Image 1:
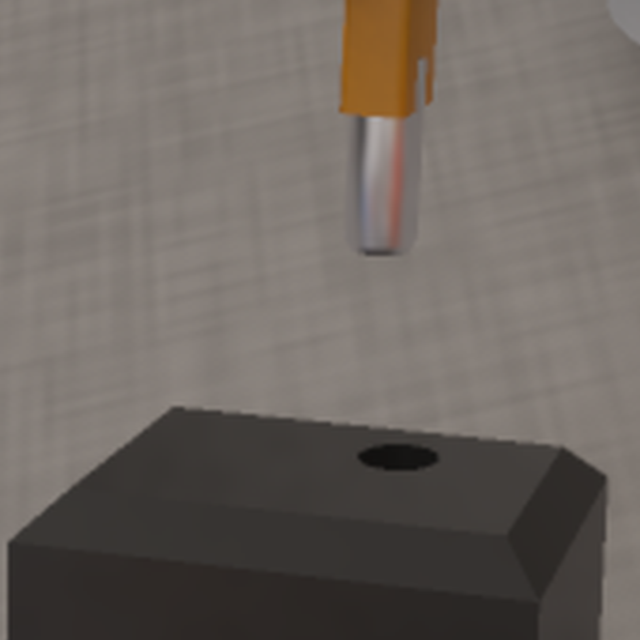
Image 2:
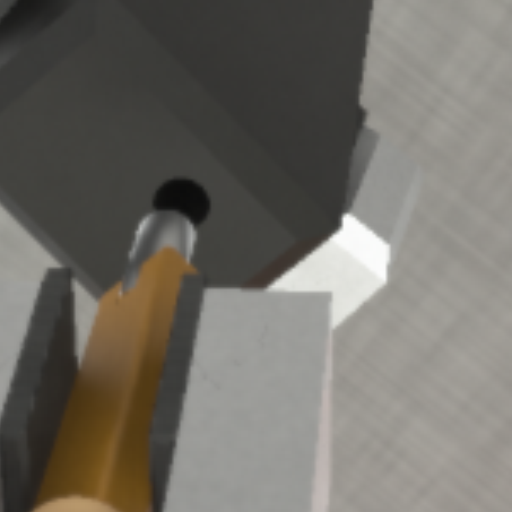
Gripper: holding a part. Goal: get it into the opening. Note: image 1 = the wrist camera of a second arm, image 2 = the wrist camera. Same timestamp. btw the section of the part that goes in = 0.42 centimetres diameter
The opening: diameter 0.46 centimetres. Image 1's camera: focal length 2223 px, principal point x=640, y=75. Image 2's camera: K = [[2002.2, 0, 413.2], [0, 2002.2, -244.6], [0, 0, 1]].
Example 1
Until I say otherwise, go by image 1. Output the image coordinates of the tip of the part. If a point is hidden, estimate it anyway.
x=379, y=249
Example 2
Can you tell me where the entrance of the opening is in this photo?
x=398, y=457
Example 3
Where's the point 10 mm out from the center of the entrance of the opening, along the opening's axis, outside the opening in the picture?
x=405, y=285
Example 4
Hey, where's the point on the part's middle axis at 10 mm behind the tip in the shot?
x=388, y=76
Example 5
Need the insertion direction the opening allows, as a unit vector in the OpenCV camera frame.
[-0.05, 0.99, 0.15]
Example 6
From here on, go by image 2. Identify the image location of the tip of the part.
x=167, y=230
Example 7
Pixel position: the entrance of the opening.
x=181, y=203
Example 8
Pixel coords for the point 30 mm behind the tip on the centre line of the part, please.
x=97, y=483
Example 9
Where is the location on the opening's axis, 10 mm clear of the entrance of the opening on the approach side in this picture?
x=162, y=268
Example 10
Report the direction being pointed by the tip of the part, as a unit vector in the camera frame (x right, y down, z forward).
[0.02, -0.28, 0.96]
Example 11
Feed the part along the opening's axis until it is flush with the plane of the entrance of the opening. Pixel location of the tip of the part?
x=189, y=161
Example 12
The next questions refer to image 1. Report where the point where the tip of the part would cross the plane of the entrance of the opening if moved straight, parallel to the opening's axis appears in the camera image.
x=373, y=436
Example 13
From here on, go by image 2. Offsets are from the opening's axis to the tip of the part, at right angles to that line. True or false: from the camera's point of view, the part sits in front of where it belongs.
True
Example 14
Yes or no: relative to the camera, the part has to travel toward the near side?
No
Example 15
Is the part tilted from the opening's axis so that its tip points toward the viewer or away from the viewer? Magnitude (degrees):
0°
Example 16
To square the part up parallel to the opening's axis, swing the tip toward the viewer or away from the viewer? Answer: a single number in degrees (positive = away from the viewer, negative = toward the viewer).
0
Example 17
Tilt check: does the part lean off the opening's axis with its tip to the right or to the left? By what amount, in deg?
left, 1°
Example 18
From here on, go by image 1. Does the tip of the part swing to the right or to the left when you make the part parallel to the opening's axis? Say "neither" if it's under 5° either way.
neither
